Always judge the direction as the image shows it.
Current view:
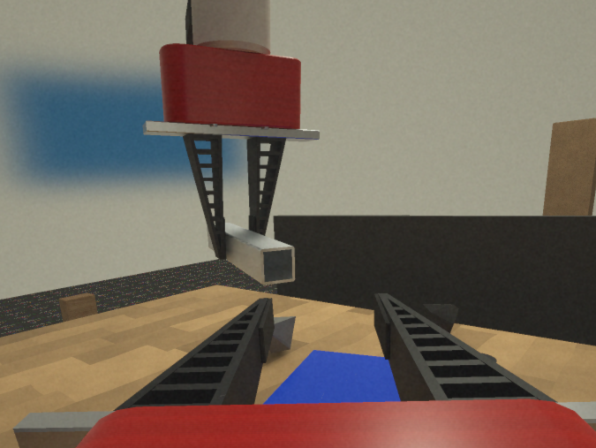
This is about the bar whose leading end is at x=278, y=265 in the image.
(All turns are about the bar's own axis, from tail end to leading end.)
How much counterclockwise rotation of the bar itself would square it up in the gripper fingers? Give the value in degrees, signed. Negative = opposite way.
-2
